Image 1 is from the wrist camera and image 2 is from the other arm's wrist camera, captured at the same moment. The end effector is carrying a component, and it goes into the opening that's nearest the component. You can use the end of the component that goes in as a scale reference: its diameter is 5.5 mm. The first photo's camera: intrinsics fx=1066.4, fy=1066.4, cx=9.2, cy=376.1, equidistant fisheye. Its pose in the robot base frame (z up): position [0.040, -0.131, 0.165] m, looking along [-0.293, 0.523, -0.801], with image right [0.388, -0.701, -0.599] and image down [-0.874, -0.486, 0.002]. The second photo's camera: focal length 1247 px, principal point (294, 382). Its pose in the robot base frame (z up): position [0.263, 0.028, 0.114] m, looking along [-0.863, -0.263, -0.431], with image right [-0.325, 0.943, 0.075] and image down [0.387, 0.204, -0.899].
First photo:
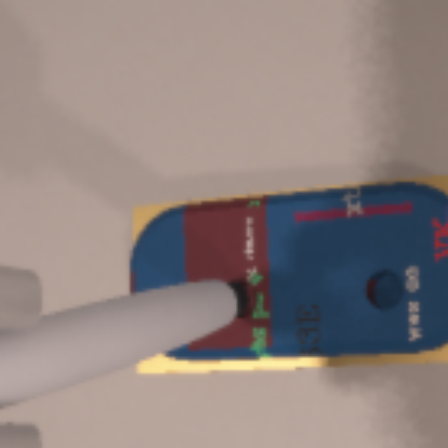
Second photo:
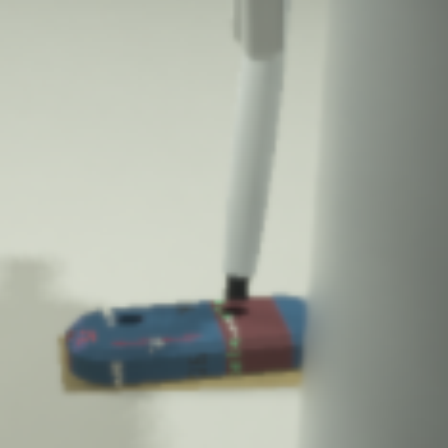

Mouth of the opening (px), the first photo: (241, 299)
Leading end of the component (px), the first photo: (235, 297)
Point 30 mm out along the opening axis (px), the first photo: (166, 284)
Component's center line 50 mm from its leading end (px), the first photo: (37, 357)
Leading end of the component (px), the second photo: (235, 300)
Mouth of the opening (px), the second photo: (235, 311)
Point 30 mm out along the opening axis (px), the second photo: (233, 185)
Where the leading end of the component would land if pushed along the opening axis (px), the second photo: (235, 311)
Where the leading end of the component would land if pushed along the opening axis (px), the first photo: (241, 299)
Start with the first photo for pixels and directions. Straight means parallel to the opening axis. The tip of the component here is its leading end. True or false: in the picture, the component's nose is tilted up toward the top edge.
True
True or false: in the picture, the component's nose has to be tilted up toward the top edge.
False
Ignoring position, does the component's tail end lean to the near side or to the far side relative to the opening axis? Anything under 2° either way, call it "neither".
Far side
